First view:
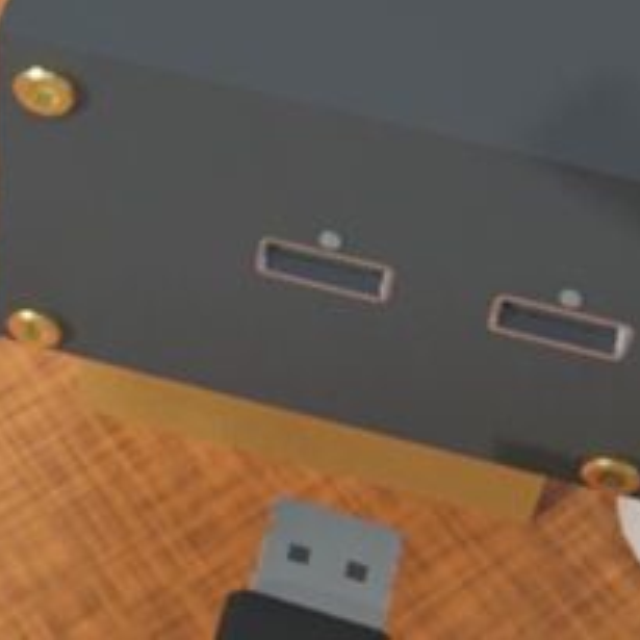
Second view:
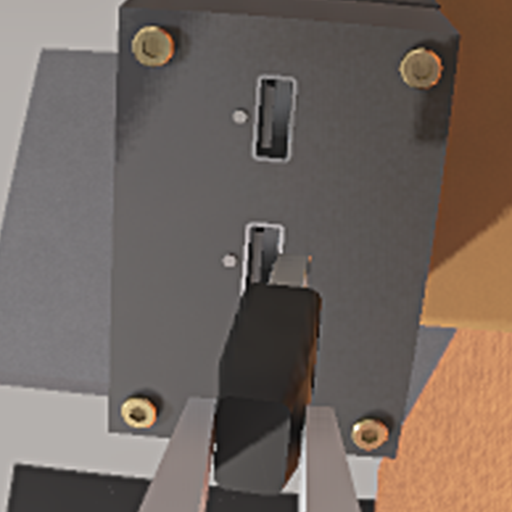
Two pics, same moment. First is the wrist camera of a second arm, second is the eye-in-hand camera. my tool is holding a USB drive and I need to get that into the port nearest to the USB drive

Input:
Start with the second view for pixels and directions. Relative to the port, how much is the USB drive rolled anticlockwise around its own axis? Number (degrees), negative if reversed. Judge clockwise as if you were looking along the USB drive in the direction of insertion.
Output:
1
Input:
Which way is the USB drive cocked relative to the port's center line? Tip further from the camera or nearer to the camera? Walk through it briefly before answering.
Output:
If it were straight, the USB drive would be seen about 25° from end-on
It's seen about 28° from end-on
Its tail end leans 28 - 25 = 3° further from the camera, so its tip points nearer to the camera
Answer: nearer
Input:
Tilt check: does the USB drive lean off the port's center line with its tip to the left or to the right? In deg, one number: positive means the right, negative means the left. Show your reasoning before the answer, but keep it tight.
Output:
Tip at [291, 293]
30 mm back along its center line: [258, 419]
If it were straight, that would be at [287, 410]
The difference has a component of 28.5 px to the left
At about 9.23 px/mm, that's 28.5 / 9.23 = 3.1 mm
Its tail end leans asin(3.1 / 30) = 6° that way, so its tip points to the right
Answer: 6
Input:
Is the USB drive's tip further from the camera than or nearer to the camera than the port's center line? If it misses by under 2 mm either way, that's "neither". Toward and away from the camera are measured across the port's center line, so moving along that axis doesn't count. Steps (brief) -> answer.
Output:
The second view: tip at [291, 293], port at [262, 263]
The first view: tip at [338, 525], port at [324, 269]
Let g be the gap along the axis, d the offset away from the second view's camera, and s the offset to the right in the second view
s ≈ 4.4 mm
In the second view it looks 3.8 mm out along the axis: 0.39 g + 0.92 d - 0.03 s = 3.8
In the first view it looks 22.2 mm out along the axis: 0.81 g + 0.02 d + 0.59 s = 22.2
Solving: g = 24.4 mm, d = -6.0 mm
Answer: nearer
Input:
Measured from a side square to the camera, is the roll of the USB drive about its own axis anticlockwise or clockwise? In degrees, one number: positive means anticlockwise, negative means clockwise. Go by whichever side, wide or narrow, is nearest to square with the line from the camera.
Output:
9
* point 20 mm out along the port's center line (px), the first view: [285, 442]
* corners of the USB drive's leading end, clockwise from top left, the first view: [277, 491], [405, 530], [398, 558], [272, 520]
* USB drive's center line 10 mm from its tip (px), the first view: [313, 618]
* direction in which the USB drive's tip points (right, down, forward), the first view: [0.29, -0.57, 0.77]
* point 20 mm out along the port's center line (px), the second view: [257, 318]
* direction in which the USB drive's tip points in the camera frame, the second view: [0.23, -0.43, 0.87]
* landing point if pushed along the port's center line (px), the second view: [292, 228]
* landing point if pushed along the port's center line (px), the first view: [380, 309]
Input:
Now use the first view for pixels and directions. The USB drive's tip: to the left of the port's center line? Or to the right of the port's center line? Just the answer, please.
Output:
right
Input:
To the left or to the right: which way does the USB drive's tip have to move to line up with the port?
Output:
left
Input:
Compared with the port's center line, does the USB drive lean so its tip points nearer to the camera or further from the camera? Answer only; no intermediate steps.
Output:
further
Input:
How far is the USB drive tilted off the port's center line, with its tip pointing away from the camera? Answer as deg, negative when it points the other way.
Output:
6
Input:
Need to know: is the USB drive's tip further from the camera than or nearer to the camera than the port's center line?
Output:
further
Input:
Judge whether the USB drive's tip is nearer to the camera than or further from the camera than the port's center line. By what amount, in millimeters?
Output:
further, 4.3 mm
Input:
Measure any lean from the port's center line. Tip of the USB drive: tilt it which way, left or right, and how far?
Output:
3° to the left
